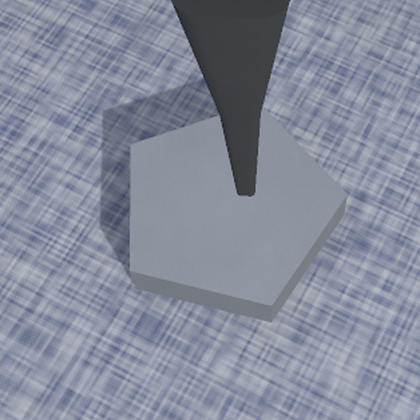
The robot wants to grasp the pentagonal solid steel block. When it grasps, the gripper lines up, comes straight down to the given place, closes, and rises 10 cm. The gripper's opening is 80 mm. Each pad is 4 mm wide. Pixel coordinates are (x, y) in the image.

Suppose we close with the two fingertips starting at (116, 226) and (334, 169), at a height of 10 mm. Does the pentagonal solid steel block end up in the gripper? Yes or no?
Yes
